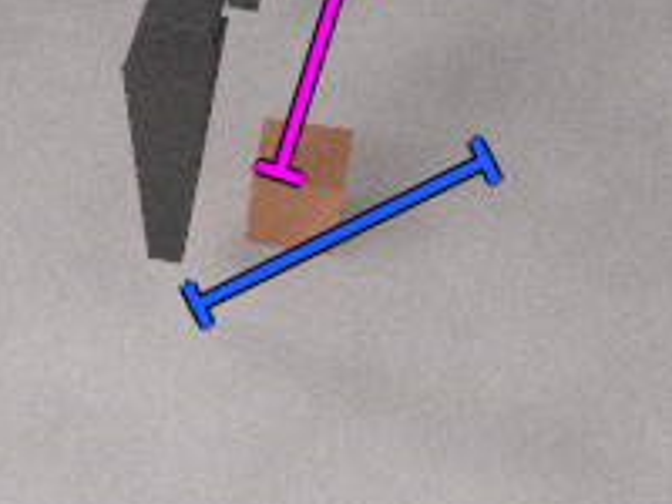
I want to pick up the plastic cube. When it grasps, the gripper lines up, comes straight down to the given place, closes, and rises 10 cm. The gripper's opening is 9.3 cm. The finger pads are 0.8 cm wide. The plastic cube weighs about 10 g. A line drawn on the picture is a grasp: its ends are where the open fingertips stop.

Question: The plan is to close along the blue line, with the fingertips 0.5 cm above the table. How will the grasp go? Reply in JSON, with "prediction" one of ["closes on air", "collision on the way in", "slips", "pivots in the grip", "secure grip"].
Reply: {"prediction": "slips"}
